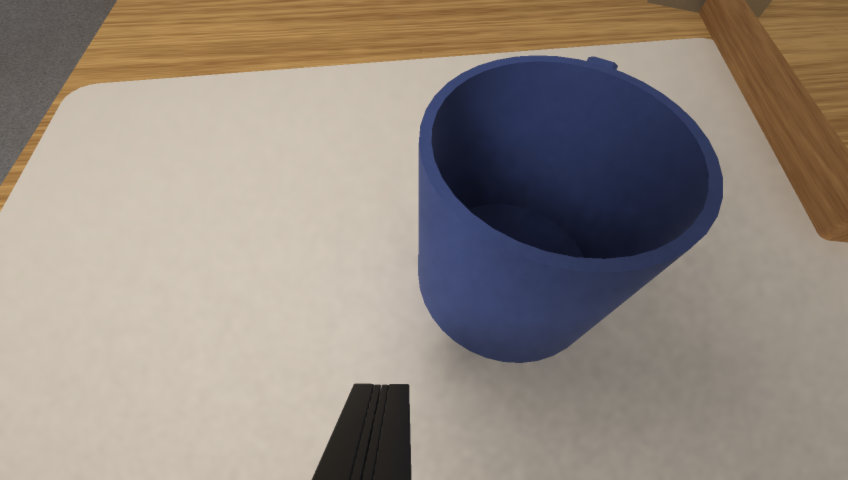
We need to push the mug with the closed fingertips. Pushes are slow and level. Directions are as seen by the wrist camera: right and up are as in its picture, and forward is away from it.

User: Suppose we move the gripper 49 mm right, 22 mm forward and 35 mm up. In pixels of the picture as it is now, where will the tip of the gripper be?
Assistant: (535, 277)

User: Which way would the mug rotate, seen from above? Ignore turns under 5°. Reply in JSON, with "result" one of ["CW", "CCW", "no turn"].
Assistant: {"result": "CCW"}

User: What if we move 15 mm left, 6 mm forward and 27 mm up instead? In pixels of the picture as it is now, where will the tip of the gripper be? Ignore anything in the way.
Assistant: (331, 311)
